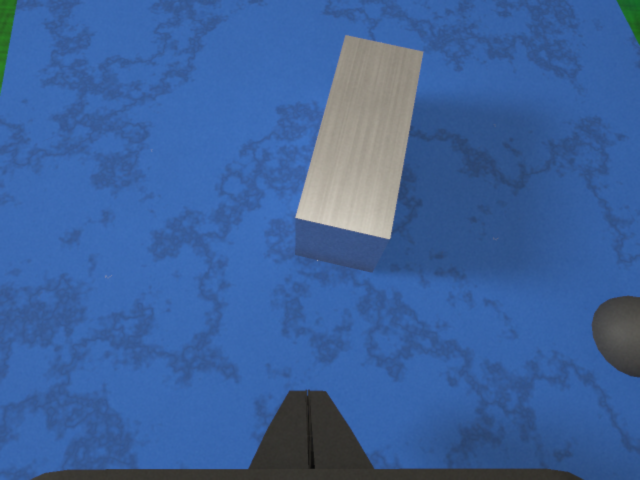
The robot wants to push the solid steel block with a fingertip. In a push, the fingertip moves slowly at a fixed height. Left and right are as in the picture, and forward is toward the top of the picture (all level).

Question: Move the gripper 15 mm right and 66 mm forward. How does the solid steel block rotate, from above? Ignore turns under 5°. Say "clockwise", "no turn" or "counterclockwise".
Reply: no turn
